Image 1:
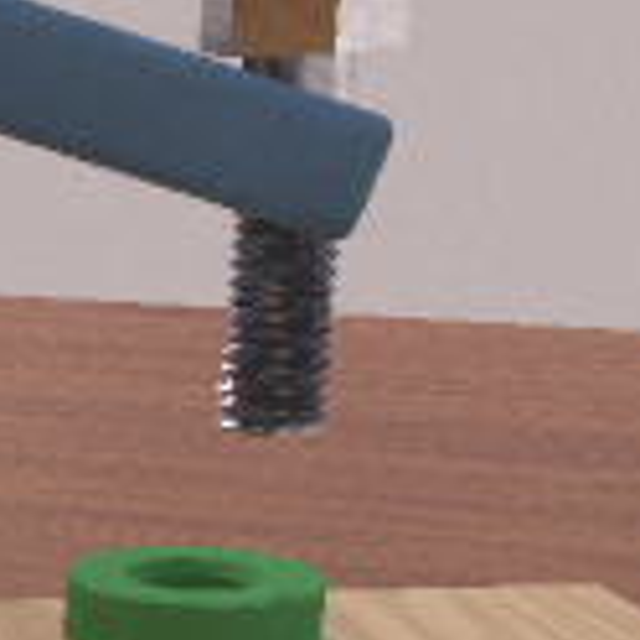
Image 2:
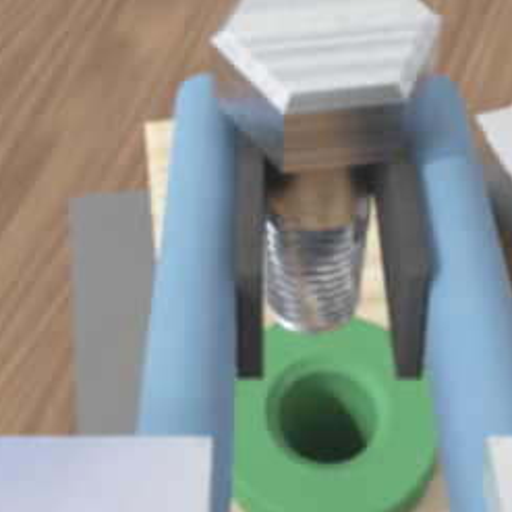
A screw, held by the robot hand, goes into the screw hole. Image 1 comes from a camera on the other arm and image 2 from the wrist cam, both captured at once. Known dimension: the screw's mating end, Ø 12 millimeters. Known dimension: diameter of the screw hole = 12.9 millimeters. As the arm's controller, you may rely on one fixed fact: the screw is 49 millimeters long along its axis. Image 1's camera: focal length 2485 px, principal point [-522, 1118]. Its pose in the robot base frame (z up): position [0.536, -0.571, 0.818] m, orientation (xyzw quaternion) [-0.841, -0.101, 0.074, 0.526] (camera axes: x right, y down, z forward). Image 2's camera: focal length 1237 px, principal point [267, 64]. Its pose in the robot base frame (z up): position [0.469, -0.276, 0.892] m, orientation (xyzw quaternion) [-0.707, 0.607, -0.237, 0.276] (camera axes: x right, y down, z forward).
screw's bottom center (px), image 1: [271, 426]
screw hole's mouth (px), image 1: [195, 574]
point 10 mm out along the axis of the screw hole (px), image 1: [205, 486]
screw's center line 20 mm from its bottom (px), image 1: [285, 239]
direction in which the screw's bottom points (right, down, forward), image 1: [0.06, 0.90, 0.43]
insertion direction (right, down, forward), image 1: [0.02, 0.90, 0.44]
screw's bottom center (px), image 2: [312, 293]
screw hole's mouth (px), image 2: [327, 410]
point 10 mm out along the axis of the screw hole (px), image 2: [330, 371]
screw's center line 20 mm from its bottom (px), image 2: [317, 200]
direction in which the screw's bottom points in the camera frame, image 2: [0.00, 0.65, 0.76]
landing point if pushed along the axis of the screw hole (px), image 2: [308, 360]
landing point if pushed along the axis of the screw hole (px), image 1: [254, 569]
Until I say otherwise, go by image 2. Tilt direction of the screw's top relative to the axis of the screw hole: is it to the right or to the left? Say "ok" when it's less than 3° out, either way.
ok
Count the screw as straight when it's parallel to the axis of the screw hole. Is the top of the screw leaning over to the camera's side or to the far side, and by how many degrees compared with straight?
To the camera's side, 2 degrees.
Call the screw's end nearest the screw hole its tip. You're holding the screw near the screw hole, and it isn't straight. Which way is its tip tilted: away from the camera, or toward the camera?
away
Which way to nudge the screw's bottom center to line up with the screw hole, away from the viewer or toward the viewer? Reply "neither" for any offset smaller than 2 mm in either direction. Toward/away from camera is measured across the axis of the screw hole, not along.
toward
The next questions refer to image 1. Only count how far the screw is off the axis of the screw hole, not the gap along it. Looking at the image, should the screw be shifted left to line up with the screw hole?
Yes
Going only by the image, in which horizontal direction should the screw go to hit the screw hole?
Leftward
